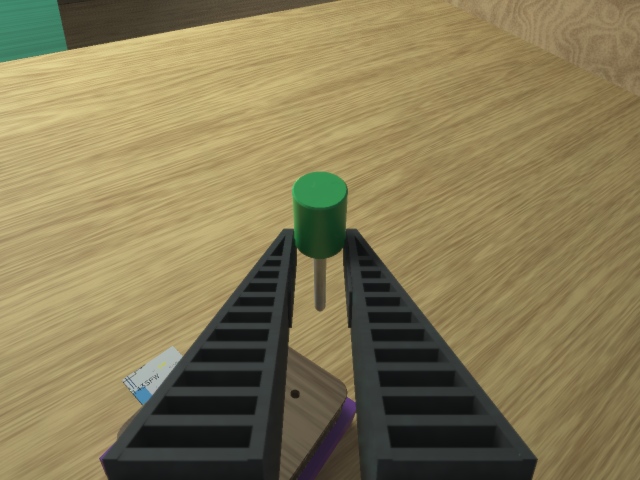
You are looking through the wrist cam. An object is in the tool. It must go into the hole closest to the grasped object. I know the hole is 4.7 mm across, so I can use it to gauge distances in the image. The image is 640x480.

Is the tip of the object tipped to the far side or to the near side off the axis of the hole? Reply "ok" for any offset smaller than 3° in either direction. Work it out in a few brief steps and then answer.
Tip at [319, 309]
50 mm back along its center line: [319, 216]
If it were straight, that would be at [342, 209]
The difference has a component of 10.4 px to the near side
At about 2.17 px/mm, that's 10.4 / 2.17 = 4.8 mm
Its upper end leans asin(4.8 / 50) = 6° that way, so its tip points to the far side
Answer: Far side

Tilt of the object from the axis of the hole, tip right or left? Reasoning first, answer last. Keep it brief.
Tip at [319, 309]
50 mm back along its center line: [319, 216]
If it were straight, that would be at [342, 209]
The difference has a component of 20.3 px left
At about 3.32 px/mm, that's 20.3 / 3.32 = 6.1 mm
Its upper end leans asin(6.1 / 50) = 7° that way, so its tip points right
Answer: Right

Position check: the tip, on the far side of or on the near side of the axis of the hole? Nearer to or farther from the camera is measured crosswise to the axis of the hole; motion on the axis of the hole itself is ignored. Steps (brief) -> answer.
Tip at [319, 309], hole at [295, 394]
Gap along the axis ≈ 68.8 mm
Pushed straight in, it lands at [299, 399]
Its miss has a component of 4.6 px to the near side
Scale that way ≈ 1.96 px/mm
Offset = 4.6 / 1.96 = 2.3 mm
Answer: Near side

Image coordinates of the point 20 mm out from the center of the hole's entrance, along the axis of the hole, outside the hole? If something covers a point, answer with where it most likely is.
[299, 371]

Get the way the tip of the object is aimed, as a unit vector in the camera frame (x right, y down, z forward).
[0.00, 0.66, 0.75]

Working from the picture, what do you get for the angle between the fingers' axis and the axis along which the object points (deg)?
69°
